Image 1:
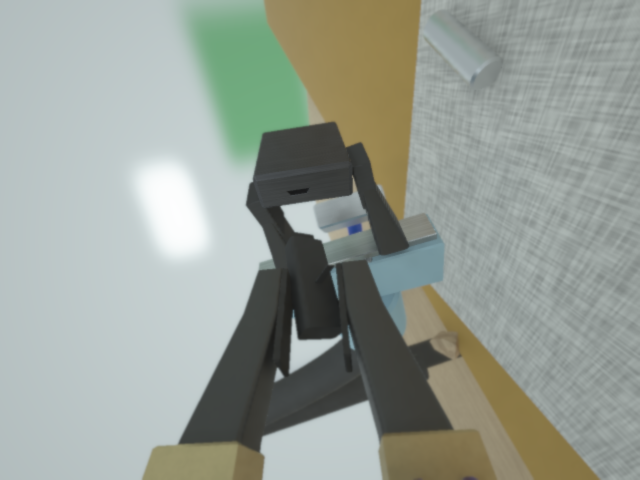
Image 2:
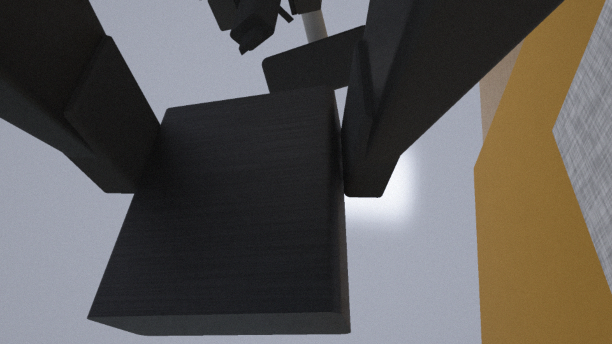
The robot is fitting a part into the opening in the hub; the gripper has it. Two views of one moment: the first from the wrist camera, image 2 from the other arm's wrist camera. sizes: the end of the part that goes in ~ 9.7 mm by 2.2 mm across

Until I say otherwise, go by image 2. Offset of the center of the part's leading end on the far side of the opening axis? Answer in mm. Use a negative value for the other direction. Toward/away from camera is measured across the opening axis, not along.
-3.6
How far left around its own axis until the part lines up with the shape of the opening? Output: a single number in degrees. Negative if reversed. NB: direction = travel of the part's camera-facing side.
-31
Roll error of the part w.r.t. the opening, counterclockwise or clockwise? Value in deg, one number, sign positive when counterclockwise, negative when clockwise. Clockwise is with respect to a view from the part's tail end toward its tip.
-31
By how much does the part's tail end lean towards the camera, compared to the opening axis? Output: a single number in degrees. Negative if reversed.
8
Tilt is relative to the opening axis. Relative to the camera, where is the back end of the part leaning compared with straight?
Toward the camera
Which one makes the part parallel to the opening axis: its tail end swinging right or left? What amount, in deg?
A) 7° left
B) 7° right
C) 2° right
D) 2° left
D
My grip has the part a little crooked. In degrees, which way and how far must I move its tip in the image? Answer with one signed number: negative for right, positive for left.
-2°
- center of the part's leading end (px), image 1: (301, 234)
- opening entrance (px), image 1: (298, 192)
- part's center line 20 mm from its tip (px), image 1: (310, 276)
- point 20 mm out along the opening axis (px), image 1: (299, 219)
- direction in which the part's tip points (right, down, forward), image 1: [-0.20, -0.74, 0.65]
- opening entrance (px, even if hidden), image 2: (243, 114)
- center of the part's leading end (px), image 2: (248, 46)
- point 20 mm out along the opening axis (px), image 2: (252, 66)
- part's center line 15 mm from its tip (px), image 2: (256, 13)
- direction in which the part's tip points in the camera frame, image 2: [-0.10, 0.88, -0.47]
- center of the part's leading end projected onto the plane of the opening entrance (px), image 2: (236, 102)
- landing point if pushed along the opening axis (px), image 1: (299, 200)
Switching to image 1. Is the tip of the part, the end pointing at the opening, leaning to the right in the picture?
No
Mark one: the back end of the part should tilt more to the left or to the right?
left
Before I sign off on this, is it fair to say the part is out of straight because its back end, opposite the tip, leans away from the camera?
Yes
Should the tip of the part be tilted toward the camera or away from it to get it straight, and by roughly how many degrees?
Away from the camera, 5°
